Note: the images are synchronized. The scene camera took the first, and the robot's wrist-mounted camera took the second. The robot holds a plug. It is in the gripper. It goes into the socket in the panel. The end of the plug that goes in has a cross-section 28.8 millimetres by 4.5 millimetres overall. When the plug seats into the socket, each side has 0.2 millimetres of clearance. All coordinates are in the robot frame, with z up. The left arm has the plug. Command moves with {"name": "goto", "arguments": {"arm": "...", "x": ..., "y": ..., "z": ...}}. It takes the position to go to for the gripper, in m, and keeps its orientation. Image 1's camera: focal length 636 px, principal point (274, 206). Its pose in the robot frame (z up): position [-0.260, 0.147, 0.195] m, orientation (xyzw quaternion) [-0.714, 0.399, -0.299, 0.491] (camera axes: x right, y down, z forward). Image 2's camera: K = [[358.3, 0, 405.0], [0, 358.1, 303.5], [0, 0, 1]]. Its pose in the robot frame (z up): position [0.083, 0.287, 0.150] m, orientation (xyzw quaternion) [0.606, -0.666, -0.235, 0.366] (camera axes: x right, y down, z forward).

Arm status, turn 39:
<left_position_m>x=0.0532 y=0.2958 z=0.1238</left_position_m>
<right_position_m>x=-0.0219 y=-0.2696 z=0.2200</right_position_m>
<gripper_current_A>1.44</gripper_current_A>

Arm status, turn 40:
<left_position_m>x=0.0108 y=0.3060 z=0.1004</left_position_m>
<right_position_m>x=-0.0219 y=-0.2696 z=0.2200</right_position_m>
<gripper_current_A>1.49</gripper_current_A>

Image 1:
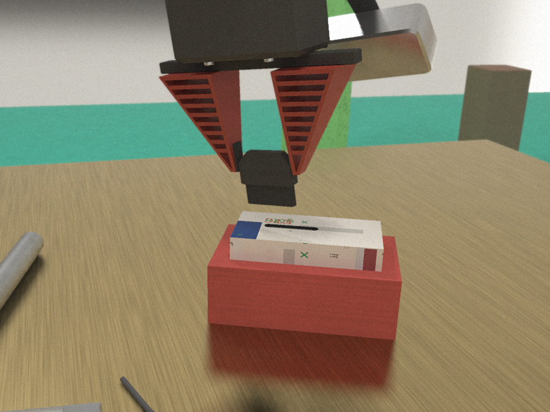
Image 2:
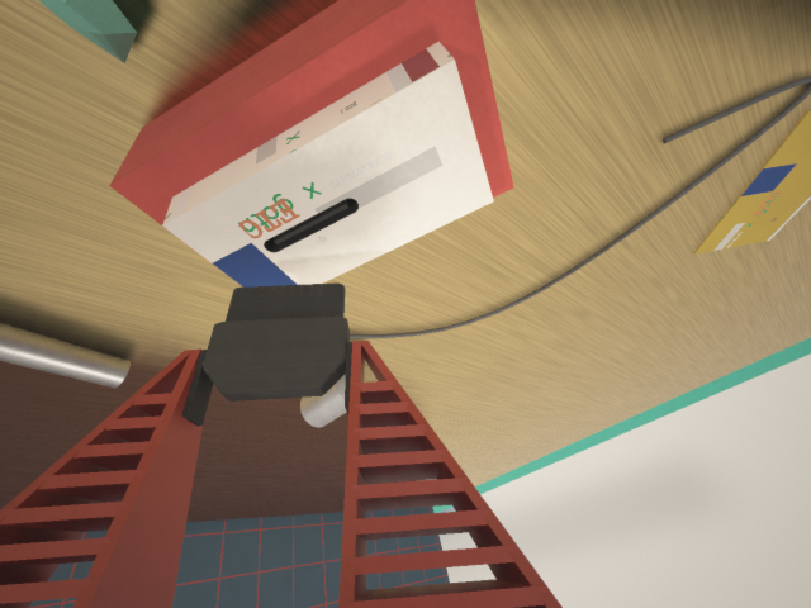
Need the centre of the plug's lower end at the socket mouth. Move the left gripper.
{"name": "goto", "arguments": {"arm": "left", "x": 0.0194, "y": 0.2985, "z": 0.0863}}
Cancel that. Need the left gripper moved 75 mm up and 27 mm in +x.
{"name": "goto", "arguments": {"arm": "left", "x": 0.0378, "y": 0.3060, "z": 0.1754}}
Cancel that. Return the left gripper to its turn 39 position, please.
{"name": "goto", "arguments": {"arm": "left", "x": 0.0532, "y": 0.2958, "z": 0.1238}}
